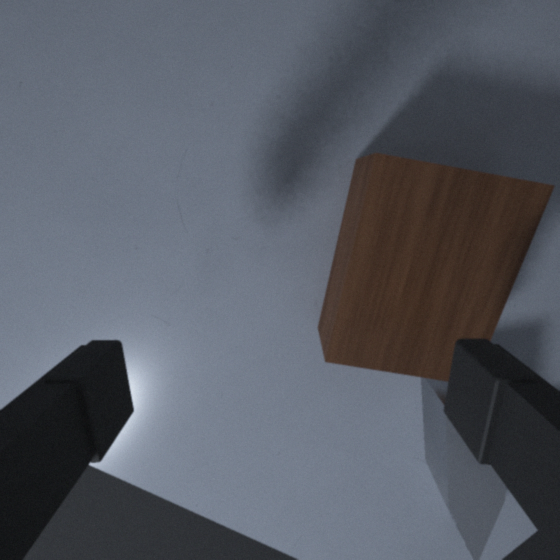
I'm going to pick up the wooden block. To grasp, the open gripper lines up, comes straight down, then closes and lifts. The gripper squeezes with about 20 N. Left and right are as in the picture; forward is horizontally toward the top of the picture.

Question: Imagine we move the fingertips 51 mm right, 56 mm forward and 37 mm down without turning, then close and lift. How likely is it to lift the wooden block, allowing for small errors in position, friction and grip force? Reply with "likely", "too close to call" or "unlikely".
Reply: likely

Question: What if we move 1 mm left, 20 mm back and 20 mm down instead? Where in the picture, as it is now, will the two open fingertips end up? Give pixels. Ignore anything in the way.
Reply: (157, 389) and (411, 389)

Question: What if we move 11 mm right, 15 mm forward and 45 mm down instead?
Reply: (197, 286) and (426, 284)
